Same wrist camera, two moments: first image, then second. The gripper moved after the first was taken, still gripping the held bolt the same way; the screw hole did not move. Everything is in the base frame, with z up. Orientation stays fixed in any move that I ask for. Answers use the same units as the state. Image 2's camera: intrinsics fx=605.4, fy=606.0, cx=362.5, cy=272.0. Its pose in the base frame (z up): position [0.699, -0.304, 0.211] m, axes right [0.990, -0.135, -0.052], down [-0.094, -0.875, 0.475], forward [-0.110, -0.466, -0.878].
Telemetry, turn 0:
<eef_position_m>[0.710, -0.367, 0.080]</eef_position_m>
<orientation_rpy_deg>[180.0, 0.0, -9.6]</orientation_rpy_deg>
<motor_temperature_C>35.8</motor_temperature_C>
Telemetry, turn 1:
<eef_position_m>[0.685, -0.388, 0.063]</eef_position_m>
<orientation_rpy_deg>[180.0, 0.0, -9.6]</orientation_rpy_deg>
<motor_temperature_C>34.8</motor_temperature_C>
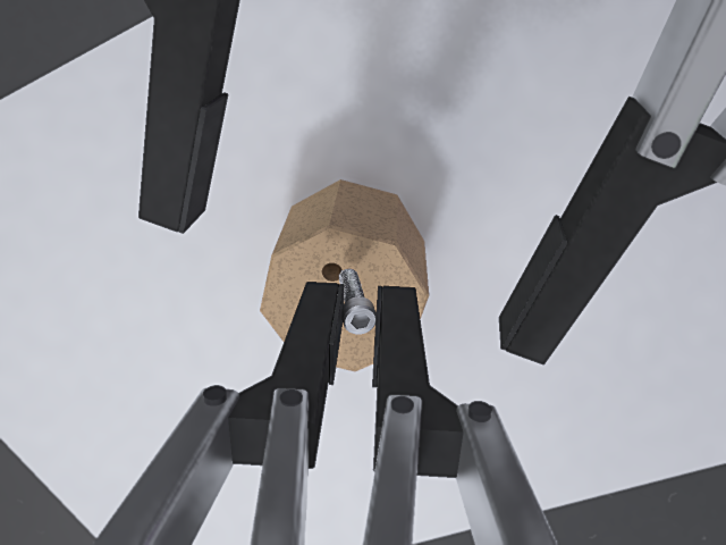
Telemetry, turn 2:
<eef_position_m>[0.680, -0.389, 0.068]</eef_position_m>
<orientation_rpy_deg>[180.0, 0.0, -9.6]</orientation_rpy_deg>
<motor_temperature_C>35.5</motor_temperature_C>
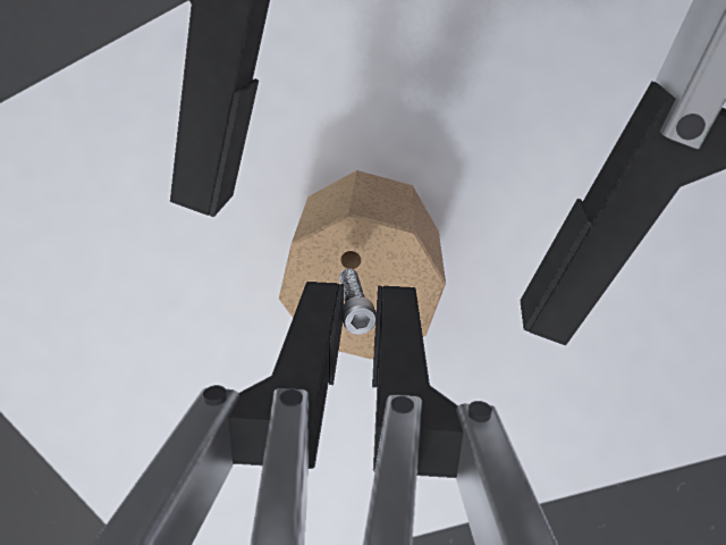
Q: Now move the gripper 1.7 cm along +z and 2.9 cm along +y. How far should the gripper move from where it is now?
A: [0.000, 0.029, 0.017]
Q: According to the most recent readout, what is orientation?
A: [180.0, 0.0, -9.6]
